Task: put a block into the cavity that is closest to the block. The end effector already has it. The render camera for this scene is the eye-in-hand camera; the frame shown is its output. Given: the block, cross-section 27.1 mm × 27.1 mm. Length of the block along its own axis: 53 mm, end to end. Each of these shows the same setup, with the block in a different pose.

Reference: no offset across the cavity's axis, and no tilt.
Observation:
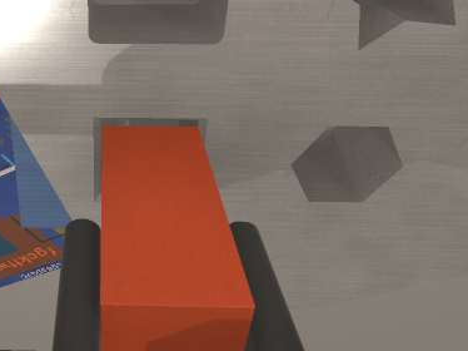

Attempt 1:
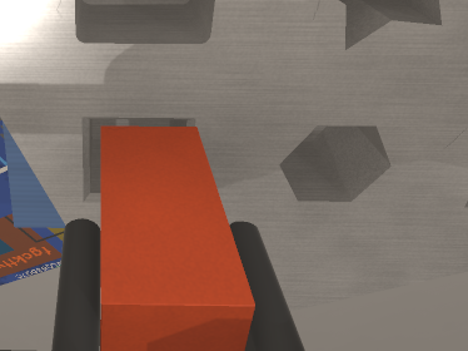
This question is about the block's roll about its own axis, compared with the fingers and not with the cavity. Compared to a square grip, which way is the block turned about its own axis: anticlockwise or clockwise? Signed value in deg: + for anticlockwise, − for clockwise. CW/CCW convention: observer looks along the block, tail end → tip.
0

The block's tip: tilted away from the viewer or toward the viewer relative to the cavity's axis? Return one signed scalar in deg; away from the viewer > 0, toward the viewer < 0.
0

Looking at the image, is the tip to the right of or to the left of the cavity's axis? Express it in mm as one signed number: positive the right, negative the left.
3

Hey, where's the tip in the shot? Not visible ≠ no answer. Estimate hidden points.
(146, 163)

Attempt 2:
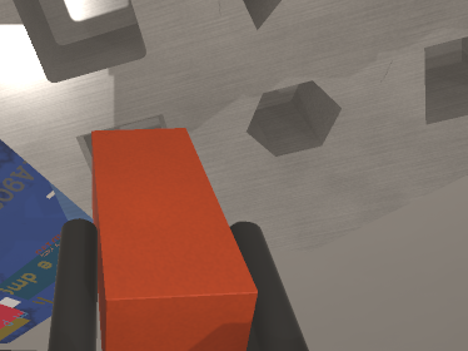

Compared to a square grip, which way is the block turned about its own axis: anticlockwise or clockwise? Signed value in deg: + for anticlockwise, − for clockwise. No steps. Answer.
0

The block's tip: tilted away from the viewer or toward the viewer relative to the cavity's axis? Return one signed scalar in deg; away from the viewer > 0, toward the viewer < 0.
3

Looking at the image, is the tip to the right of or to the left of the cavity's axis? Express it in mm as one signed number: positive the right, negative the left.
2

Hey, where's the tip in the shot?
(137, 167)

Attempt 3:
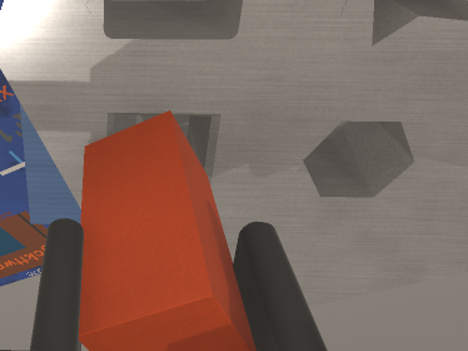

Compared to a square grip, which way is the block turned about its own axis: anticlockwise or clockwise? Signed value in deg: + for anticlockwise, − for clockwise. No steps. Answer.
29

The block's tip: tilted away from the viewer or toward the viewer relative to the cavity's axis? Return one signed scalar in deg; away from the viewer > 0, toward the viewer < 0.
-2

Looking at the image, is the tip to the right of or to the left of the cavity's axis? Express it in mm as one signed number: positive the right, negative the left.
-4

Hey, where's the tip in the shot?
(147, 160)
